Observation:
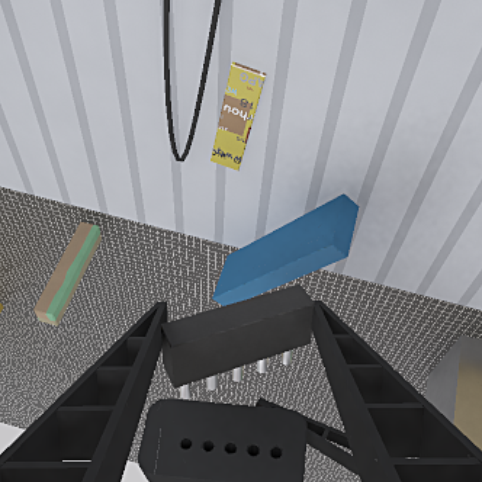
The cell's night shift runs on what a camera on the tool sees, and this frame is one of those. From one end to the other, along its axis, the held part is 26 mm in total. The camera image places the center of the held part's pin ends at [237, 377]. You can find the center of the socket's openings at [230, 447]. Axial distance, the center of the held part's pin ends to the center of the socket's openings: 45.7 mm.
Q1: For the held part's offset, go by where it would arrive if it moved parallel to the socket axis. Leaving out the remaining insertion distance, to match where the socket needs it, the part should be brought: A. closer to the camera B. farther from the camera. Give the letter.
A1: A
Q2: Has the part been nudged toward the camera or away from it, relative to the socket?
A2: Away from it
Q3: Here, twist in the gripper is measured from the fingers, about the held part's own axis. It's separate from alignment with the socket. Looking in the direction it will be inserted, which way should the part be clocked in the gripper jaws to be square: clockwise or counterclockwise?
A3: Clockwise
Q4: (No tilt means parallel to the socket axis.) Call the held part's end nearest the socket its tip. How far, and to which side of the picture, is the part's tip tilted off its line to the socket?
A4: 6° to the left
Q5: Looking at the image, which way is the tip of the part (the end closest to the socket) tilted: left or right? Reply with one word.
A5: left
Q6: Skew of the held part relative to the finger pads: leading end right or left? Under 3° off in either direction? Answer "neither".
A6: neither
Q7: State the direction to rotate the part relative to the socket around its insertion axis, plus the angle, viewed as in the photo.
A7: clockwise, 32°
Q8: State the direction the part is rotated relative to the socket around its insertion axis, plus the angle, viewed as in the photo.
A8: counterclockwise, 32°
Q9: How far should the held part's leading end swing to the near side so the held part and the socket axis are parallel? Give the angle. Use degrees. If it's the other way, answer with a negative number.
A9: -13
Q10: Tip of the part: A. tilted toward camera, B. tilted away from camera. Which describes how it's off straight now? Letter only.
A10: A
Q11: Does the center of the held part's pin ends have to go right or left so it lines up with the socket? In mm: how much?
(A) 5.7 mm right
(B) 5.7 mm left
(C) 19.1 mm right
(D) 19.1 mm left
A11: B
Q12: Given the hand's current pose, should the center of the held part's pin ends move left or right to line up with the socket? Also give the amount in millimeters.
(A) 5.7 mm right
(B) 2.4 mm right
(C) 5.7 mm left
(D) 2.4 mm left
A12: C
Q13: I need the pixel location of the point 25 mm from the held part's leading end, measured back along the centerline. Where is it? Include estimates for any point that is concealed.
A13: [239, 314]
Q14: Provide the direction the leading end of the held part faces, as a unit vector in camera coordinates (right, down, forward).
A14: [-0.02, 0.75, 0.66]
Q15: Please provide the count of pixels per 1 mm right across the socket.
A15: 2.9
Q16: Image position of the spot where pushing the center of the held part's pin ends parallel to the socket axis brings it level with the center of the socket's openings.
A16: [244, 435]
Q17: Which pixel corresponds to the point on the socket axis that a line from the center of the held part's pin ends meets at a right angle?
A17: [219, 392]
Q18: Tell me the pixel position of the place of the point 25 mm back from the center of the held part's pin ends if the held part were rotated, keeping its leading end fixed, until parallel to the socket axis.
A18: [231, 333]
